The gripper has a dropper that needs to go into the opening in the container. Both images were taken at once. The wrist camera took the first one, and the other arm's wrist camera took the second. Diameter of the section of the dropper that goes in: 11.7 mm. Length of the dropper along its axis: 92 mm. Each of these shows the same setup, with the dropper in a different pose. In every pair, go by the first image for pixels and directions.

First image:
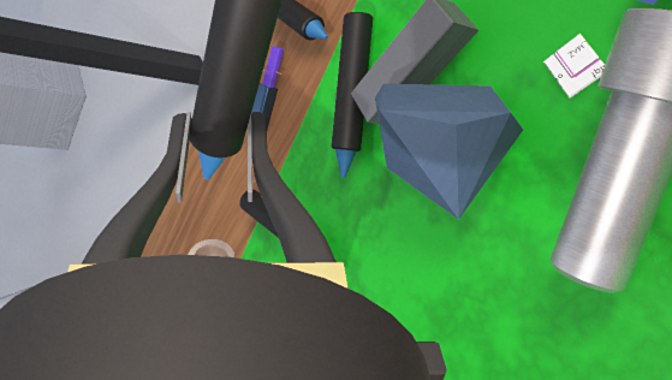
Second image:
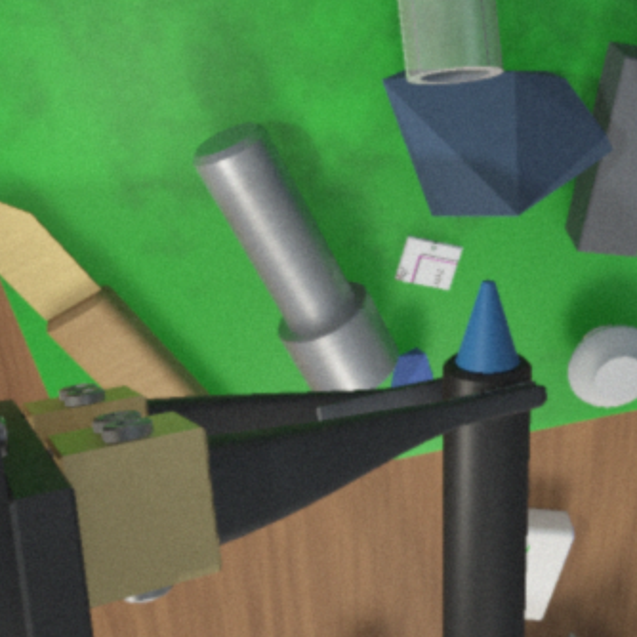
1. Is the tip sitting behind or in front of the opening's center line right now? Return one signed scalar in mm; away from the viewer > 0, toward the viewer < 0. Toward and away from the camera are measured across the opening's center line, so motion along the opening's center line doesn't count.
2.6

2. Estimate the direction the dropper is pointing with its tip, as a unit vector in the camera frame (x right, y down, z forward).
[-0.19, 0.78, 0.60]

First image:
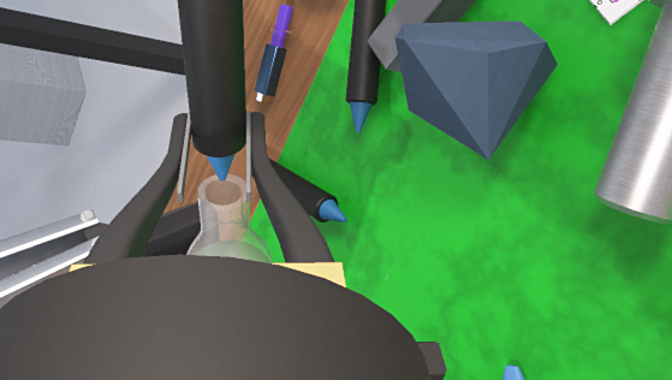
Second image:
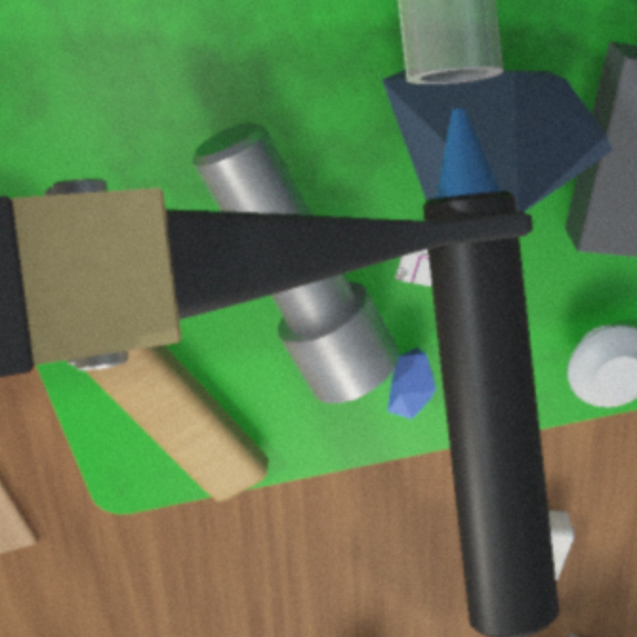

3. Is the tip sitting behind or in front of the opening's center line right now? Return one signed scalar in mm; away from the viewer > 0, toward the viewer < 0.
0.0

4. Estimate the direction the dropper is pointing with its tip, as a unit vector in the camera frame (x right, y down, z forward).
[0.04, 0.79, 0.61]

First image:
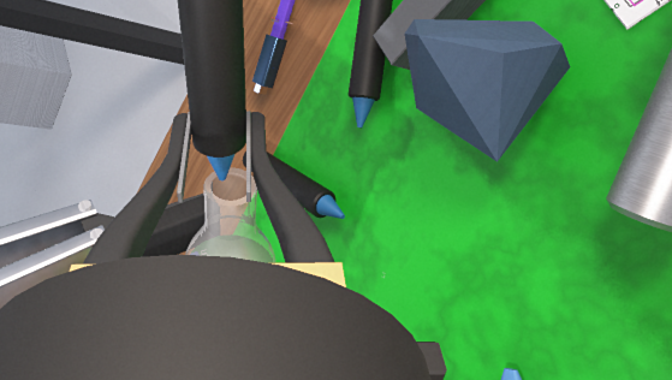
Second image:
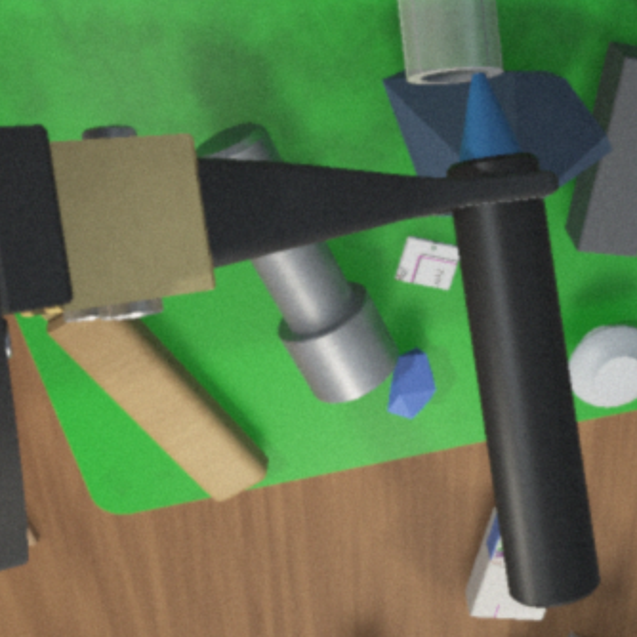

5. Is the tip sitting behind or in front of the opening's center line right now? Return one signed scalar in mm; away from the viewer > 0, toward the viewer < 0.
3.3

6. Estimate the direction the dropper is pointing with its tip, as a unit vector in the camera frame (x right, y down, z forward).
[0.04, 0.79, 0.61]

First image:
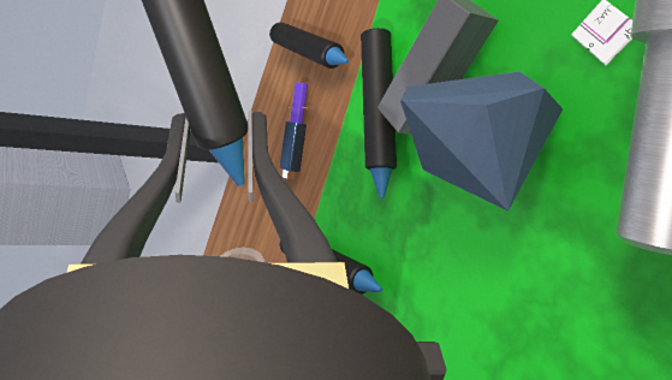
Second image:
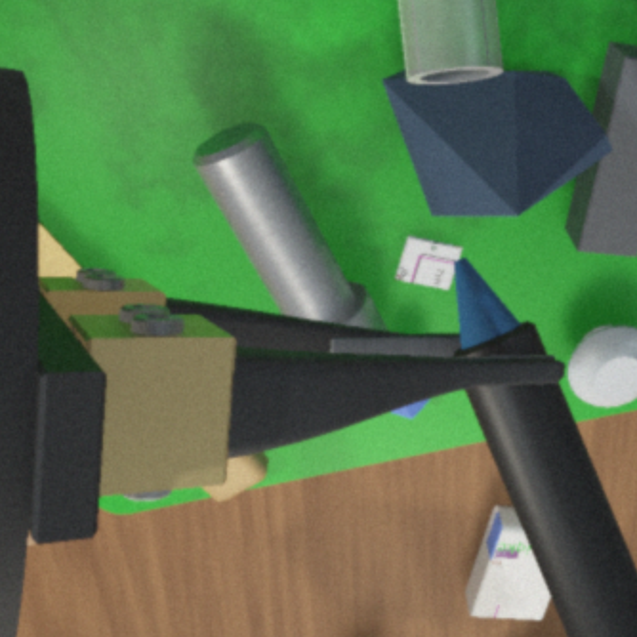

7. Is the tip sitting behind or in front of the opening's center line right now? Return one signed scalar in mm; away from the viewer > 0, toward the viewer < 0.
-1.0

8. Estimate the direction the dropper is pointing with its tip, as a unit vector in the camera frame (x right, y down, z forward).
[0.33, 0.91, 0.24]

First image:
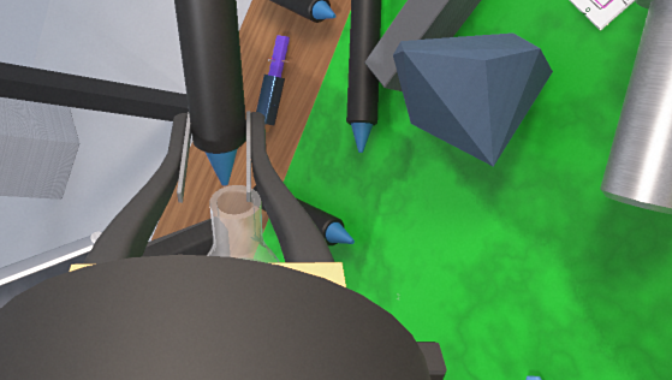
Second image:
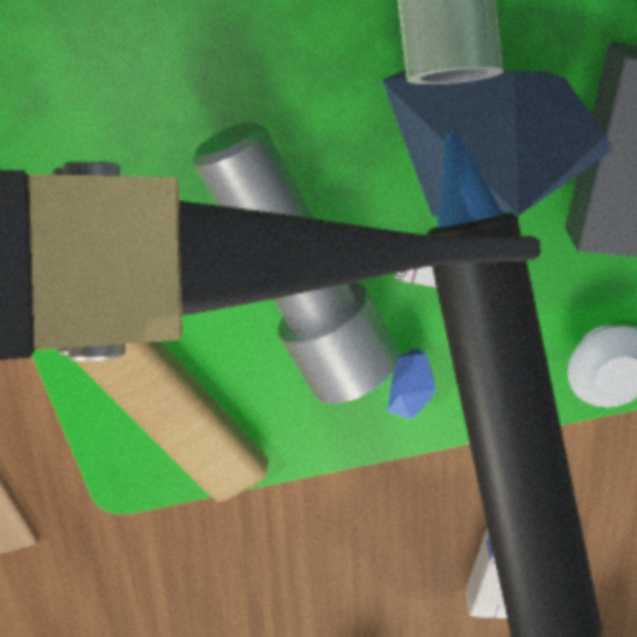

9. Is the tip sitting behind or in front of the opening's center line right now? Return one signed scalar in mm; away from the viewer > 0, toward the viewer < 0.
-3.2

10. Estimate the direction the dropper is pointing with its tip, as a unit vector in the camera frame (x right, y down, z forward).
[0.08, 0.89, 0.45]
